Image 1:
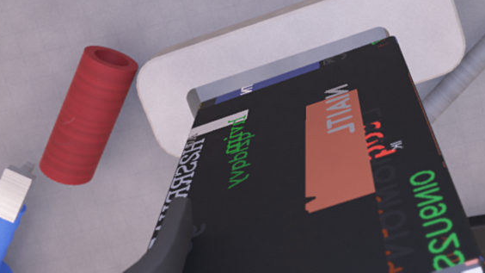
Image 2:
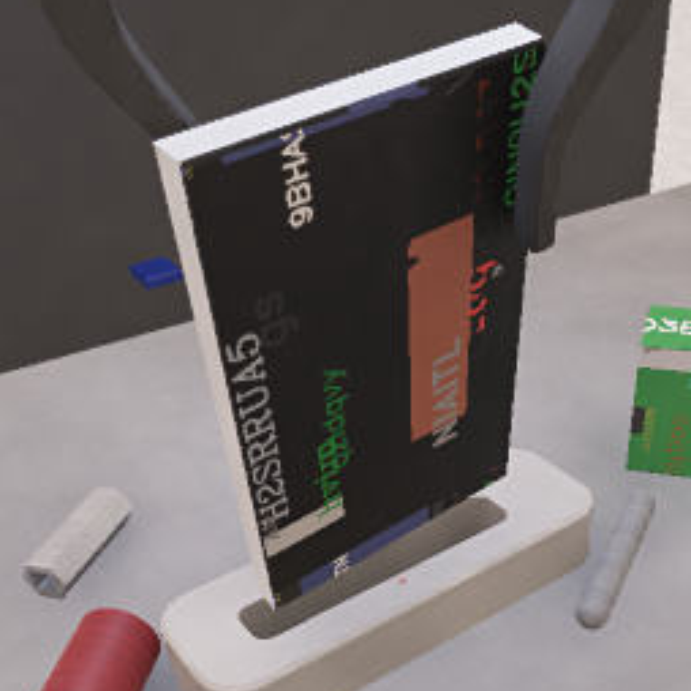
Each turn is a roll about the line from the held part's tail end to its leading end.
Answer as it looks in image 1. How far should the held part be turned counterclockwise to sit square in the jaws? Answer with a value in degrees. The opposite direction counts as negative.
-21
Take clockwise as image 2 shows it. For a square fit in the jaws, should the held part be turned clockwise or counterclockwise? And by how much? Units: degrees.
Clockwise, 21°
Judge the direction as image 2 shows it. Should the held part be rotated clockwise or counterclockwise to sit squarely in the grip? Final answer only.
Clockwise
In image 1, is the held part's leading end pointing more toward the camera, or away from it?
Away
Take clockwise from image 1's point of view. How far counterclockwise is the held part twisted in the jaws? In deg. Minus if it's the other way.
21
